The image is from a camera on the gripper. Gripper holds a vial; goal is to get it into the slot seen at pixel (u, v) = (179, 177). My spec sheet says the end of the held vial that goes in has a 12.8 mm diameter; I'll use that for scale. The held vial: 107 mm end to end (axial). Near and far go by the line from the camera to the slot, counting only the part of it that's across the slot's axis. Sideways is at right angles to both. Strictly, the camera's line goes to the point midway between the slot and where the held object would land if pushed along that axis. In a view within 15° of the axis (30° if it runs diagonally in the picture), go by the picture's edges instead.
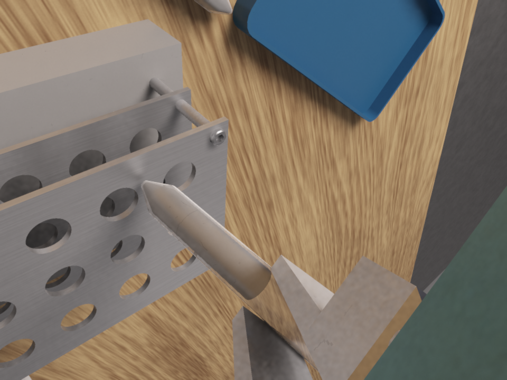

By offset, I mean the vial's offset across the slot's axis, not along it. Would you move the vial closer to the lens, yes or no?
No
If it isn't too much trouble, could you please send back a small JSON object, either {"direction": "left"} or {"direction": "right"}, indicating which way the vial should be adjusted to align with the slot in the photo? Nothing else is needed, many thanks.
{"direction": "right"}
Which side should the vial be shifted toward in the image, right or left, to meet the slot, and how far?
Right, 11.1 mm
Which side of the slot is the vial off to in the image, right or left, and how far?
Left, 11.1 mm
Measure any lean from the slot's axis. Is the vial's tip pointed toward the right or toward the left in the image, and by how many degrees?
Toward the left, 4.7°
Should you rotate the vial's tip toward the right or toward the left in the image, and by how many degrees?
Toward the right, 4.7°
